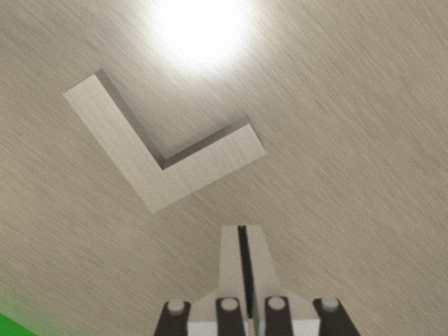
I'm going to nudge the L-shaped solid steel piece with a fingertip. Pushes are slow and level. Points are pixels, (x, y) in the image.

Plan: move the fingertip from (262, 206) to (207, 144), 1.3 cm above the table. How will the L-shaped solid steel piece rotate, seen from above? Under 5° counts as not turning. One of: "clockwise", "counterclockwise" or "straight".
counterclockwise
